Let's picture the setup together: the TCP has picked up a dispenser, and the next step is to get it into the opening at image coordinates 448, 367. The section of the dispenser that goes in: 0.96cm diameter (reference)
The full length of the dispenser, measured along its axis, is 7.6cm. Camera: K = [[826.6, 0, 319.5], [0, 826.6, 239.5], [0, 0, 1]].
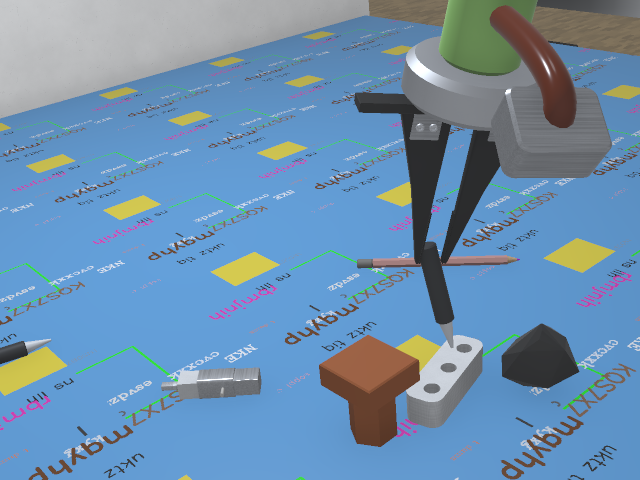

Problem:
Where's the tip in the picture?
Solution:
(452, 347)
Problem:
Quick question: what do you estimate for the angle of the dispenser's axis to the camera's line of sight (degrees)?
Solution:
64.4
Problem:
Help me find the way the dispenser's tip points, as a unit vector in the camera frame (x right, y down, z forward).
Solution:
[0.27, 0.92, 0.28]
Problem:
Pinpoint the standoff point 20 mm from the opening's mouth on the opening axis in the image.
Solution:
(448, 343)
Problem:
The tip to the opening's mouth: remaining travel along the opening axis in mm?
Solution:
23.7 mm
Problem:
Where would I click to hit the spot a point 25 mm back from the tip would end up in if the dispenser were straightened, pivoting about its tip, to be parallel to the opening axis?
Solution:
(451, 316)
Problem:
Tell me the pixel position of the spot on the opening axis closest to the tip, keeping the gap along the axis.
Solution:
(448, 339)
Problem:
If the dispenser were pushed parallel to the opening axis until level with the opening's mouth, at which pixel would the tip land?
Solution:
(452, 376)
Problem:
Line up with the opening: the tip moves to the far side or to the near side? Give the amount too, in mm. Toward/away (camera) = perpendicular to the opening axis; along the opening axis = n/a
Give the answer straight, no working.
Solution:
9.8 mm to the far side
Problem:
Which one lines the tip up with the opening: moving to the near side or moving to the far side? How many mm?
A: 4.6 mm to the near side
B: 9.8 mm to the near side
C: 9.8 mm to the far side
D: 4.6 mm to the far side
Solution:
C
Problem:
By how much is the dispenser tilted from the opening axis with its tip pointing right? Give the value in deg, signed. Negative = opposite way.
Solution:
11.8
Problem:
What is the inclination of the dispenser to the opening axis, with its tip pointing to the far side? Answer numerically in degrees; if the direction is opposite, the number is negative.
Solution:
-8.5
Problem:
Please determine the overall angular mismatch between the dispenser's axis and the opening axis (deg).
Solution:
14.5
